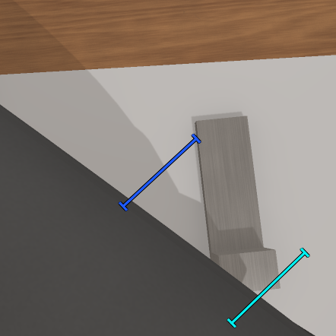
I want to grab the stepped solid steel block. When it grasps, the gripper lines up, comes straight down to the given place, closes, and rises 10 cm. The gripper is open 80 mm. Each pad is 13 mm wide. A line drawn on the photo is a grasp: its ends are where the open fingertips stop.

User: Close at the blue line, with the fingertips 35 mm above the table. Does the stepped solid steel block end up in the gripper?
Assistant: No
